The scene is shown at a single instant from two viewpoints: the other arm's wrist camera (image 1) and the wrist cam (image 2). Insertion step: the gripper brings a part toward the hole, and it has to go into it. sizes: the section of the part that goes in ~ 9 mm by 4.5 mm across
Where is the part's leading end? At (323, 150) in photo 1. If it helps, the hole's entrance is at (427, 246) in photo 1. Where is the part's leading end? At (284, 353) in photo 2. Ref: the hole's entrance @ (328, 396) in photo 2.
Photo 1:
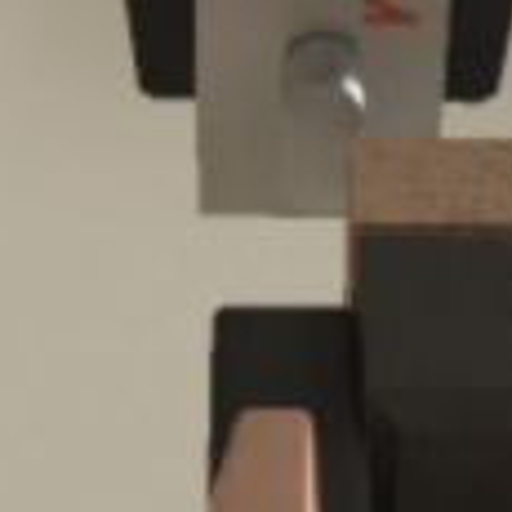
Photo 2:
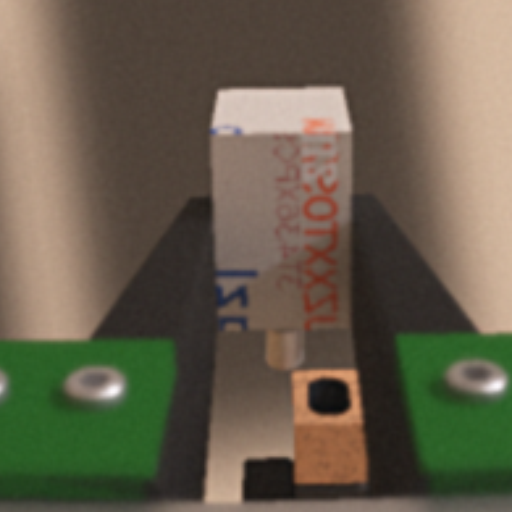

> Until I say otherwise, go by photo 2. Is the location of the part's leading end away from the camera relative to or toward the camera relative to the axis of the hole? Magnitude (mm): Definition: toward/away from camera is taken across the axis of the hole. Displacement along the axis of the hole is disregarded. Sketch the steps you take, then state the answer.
Photo 2: tip at (284, 353), hole at (328, 396)
Photo 1: tip at (323, 150), hole at (427, 246)
Let g be the gap along the axis, d the offset away from photo 2's camera, and s the offset to the right in photo 2
s ≈ -5.6 mm
In photo 2 it looks 5.4 mm out along the axis: 0.86 g + 0.51 d + 0.01 s = 5.4
In photo 1 it looks 6.3 mm out along the axis: 0.52 g - 0.85 d - 0.11 s = 6.3
Solving: g = 7.6 mm, d = -2.1 mm
Answer: toward, 2.1 mm

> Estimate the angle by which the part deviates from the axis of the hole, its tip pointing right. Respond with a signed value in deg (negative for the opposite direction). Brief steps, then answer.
Tip at (284, 353)
30 mm back along its center line: (280, 121)
If it were straight, that would be at (280, 121)
The difference has a component of 0.0 px right
At about 8.73 px/mm, that's 0.0 / 8.73 = 0.0 mm
Its tail end leans asin(0.0 / 30) = 0° that way
Answer: 0

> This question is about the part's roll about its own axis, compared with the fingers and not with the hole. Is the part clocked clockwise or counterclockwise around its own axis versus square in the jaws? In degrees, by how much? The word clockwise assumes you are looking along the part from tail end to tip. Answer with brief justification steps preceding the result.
Across its tip, its midline runs from (267, 353) to (302, 352)
Square in the fingers, that would run from (267, 353) to (302, 352)
So it's rolled about 0°
Answer: 0°
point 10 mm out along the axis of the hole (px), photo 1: (416, 160)
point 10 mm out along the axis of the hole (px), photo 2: (329, 327)
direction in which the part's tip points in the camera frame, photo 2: [0.01, 0.92, 0.38]
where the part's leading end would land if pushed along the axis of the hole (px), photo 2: (285, 404)
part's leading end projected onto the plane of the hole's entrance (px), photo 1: (327, 215)
